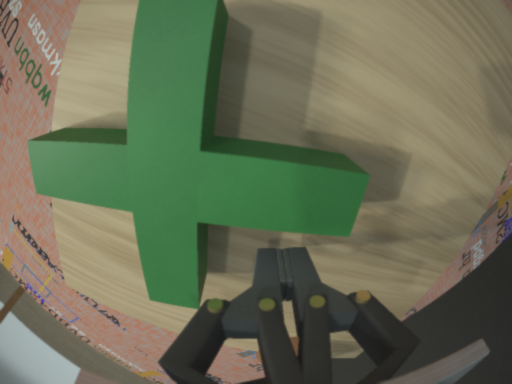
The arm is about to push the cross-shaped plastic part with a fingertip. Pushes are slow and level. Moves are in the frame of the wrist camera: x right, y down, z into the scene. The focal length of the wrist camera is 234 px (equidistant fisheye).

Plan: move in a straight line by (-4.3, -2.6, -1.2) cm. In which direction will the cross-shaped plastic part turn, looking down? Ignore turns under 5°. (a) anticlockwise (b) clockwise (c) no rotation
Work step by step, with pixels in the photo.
The push goes from (281, 258) to (167, 196).
In the photo, it goes mostly left.
The center of mass is at (173, 171).
The push's line passes below the center of mass.
Pushing left, below the center of mass, turns it clockwise.
Answer: b

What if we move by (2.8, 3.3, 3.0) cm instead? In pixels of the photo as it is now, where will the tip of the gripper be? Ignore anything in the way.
(322, 296)

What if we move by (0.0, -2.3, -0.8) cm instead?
(284, 204)

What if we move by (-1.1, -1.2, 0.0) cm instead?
(253, 231)

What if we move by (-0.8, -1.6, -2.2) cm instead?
(263, 230)
